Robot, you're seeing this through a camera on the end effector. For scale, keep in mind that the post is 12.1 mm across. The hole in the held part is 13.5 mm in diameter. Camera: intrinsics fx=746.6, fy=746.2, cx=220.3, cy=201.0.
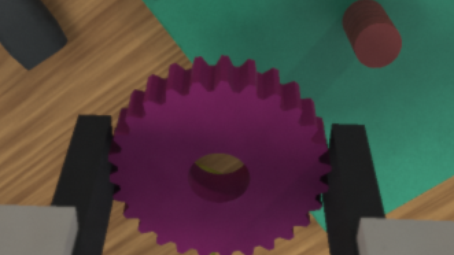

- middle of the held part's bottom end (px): [219, 150]
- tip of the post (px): [378, 46]
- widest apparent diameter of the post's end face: 49 px
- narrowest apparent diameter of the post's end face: 43 px
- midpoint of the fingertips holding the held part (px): [220, 153]
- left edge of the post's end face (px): [355, 52]
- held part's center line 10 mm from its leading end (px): [218, 177]
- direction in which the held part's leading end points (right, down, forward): [0.02, -0.63, 0.77]
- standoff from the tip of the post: 32.7 mm
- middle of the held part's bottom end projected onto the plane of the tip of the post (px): [217, 91]
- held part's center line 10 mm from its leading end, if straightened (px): [220, 172]

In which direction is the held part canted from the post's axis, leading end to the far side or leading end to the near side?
near side

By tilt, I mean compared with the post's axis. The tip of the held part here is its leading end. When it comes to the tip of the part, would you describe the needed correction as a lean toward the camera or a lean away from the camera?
Away

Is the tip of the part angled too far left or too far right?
Too far right
